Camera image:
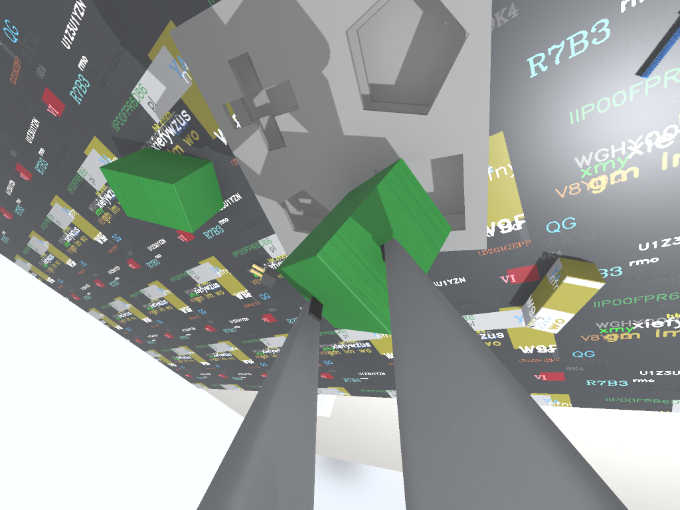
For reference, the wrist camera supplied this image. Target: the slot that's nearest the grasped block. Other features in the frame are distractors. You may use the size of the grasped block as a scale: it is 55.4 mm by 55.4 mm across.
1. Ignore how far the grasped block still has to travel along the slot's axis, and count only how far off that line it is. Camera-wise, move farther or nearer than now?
Nearer
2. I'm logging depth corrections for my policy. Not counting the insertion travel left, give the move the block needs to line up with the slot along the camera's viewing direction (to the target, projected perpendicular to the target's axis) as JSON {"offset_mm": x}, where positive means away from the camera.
{"offset_mm": -1.8}
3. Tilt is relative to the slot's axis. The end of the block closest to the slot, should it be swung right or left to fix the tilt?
It should be swung left.
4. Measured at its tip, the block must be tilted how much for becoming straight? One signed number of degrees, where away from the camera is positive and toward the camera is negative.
+12°
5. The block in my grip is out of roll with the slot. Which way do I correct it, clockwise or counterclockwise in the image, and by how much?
Clockwise, by 27°.
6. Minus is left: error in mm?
-15.3 mm
